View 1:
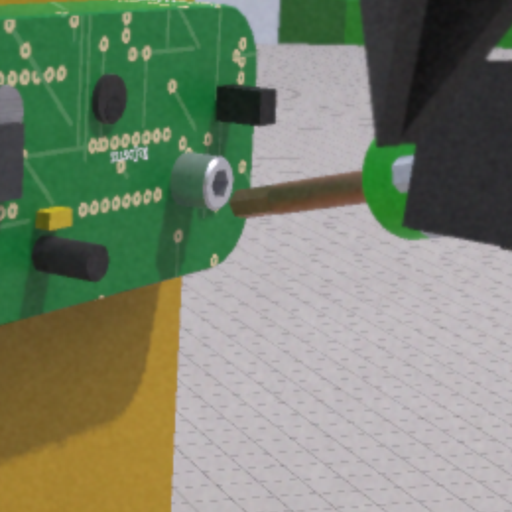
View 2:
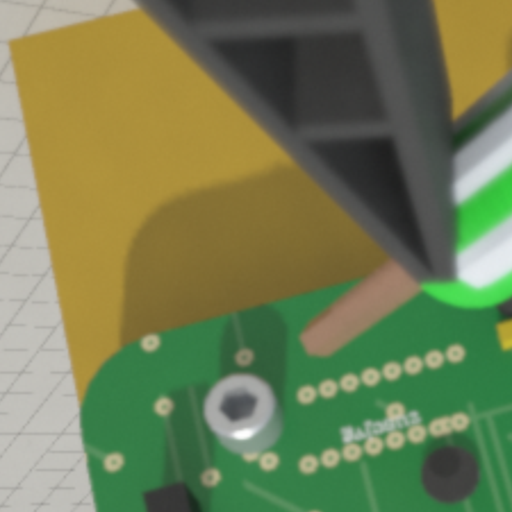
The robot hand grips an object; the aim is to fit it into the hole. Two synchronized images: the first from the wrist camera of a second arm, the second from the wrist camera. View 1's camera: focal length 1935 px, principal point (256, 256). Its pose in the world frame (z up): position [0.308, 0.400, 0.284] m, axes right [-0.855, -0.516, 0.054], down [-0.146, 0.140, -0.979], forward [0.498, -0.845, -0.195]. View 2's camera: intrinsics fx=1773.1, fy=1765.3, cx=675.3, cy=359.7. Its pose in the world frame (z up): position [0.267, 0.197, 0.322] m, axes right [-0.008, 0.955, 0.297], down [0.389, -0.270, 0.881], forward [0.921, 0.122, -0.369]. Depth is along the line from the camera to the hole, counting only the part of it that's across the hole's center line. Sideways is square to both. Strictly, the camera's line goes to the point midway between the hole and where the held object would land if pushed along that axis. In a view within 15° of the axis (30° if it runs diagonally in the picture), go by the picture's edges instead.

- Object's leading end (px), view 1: (240, 204)
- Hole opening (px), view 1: (220, 184)
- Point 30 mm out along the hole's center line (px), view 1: (412, 213)
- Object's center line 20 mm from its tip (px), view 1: (324, 192)
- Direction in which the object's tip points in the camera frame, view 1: [-0.52, 0.05, 0.85]
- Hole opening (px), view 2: (238, 404)
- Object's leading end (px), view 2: (317, 339)
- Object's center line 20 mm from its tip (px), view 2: (387, 287)
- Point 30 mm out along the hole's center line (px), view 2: (168, 287)
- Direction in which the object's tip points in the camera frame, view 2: [-0.50, 0.24, 0.83]
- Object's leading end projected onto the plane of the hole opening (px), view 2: (333, 375)
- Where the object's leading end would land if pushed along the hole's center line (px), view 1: (177, 194)
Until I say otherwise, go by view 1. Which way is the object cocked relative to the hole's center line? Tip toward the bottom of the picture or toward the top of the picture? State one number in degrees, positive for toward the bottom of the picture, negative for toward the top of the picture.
9
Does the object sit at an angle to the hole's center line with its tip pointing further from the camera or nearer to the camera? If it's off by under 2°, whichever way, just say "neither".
Further
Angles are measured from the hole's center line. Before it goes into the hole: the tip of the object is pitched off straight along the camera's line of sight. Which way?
Away from the lens
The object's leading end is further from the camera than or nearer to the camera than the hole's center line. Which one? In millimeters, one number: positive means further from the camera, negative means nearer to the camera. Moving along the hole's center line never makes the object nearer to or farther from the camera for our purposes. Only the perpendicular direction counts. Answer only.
-10.5
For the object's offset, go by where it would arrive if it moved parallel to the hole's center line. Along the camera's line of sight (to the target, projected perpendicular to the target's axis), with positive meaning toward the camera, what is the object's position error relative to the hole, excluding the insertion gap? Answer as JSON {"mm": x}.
{"mm": 10.5}
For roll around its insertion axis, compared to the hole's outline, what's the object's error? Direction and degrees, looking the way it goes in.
Clockwise 13°
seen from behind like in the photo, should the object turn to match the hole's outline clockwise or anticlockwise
anticlockwise
